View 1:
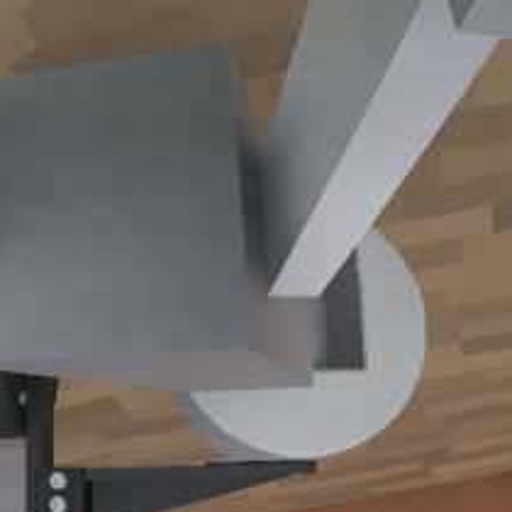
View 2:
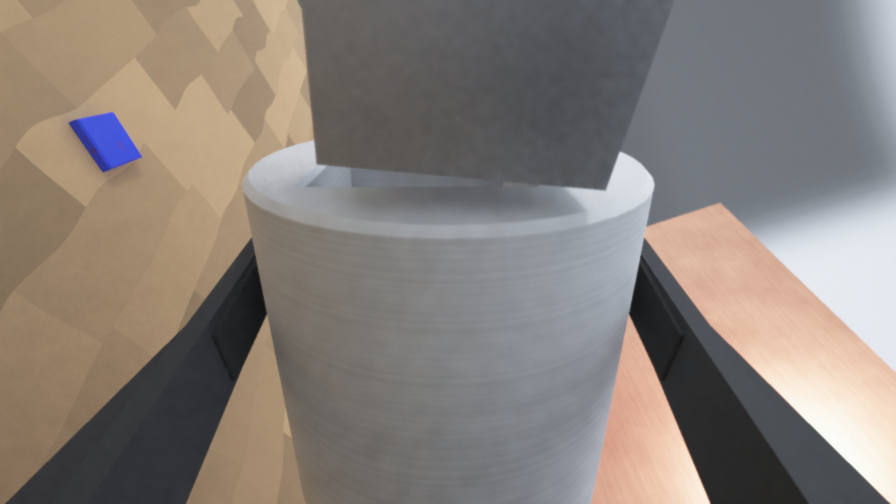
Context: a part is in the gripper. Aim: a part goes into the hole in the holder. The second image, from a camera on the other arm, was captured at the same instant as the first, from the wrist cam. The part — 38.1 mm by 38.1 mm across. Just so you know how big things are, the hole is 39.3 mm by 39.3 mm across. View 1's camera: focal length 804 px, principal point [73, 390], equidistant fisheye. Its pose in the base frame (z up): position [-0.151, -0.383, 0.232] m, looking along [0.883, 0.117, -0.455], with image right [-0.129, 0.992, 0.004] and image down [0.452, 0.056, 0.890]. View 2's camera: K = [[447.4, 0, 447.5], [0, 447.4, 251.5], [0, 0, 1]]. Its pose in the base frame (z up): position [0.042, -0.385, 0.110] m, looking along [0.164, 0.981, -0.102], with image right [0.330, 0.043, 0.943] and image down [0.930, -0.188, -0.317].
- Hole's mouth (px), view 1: [299, 305]
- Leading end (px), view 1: [245, 323]
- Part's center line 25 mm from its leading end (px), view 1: [232, 313]
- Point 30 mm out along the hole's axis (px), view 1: [316, 279]
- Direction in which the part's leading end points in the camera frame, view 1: [0.35, 0.03, 0.94]
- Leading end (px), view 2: [461, 121]
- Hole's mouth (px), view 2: [422, 158]
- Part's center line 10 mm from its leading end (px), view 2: [469, 57]
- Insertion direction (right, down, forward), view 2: [0.00, 0.91, 0.42]
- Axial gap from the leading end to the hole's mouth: 10 mm
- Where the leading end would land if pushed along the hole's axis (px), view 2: [460, 182]
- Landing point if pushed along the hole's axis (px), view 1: [242, 331]
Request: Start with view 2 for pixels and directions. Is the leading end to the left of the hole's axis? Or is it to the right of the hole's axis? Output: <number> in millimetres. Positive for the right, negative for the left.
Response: 7
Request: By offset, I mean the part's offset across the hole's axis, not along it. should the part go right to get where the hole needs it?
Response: no
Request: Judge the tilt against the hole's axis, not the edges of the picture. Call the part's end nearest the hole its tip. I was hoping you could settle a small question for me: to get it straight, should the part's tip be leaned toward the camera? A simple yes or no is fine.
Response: Yes
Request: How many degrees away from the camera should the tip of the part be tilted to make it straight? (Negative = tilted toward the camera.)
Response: -13.7°
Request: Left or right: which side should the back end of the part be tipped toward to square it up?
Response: Left
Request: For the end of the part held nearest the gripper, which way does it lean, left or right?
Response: right
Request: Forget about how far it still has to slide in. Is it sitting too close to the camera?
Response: Yes
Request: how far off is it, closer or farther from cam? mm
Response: closer, 18 mm
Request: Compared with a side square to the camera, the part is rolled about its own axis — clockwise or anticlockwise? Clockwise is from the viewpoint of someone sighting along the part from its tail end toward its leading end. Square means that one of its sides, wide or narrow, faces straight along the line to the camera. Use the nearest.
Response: Anticlockwise
